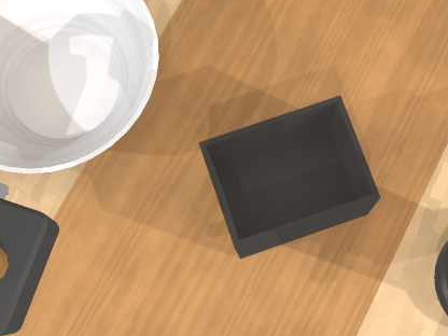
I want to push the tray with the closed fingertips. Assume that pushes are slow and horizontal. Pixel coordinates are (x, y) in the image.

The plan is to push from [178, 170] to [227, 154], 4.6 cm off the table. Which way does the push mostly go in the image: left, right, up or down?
right

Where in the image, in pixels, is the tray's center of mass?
[288, 182]

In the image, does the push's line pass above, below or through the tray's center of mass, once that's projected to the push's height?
Above it

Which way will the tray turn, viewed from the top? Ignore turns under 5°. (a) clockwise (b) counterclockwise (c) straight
a
